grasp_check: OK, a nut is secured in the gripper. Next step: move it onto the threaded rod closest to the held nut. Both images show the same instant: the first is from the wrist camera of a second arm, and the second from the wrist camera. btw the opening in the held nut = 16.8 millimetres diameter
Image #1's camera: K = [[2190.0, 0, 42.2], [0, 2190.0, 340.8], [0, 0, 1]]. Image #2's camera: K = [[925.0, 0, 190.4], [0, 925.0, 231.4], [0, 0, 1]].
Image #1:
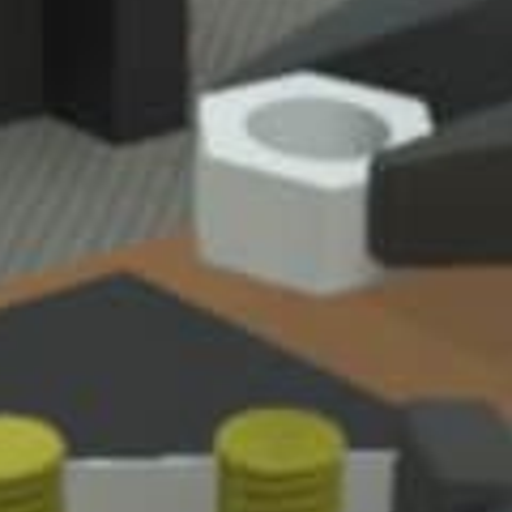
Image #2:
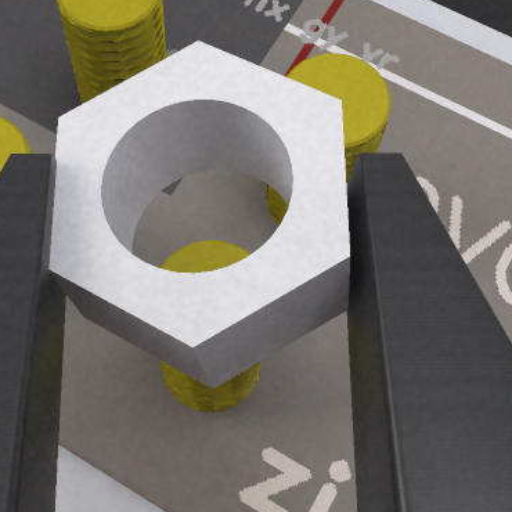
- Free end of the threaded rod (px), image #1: (279, 436)
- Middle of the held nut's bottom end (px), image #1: (307, 234)
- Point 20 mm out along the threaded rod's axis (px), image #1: (281, 283)
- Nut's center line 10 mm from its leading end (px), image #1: (315, 156)
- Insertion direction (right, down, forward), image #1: [0.03, 0.91, 0.42]
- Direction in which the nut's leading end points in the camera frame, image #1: [-0.02, 0.85, 0.52]
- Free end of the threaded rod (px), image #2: (212, 294)
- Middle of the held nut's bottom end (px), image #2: (214, 244)
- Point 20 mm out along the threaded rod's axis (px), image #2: (213, 231)
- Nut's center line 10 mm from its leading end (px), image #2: (201, 200)
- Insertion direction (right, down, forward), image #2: [0.01, 0.40, 0.92]
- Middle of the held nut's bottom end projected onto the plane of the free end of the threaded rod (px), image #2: (212, 322)
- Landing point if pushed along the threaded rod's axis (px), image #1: (303, 428)
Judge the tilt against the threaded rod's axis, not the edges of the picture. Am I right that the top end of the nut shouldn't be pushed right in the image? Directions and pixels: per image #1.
Yes
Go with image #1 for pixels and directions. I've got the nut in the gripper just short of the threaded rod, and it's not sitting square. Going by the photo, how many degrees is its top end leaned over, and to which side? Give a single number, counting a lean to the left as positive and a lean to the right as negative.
-4.0°
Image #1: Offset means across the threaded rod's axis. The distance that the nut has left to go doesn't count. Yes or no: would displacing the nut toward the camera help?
Yes
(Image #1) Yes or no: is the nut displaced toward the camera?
No
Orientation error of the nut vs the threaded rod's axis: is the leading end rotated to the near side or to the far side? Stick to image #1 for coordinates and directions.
Far side
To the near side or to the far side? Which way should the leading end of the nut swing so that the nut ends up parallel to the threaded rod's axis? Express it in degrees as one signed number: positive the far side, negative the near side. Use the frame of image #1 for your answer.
-6.1
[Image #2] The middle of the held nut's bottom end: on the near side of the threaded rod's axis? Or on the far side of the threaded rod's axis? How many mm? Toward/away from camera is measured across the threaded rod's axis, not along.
Near side, 3.7 mm
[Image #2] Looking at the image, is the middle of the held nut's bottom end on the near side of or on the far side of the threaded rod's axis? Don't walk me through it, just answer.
Near side
